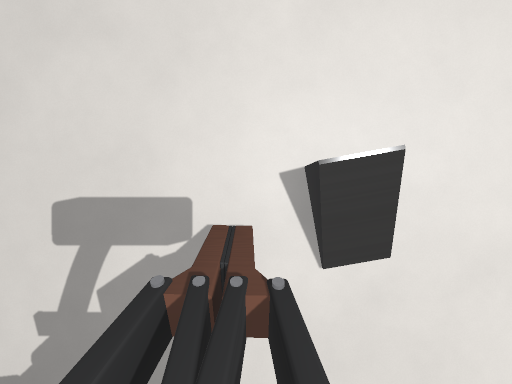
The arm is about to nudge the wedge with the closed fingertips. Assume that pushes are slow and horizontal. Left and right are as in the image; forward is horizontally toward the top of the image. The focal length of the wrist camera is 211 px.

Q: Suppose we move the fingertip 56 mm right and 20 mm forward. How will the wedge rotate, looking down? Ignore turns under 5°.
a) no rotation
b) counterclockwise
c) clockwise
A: a

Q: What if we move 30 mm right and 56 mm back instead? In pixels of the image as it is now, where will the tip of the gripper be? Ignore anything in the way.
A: [284, 336]
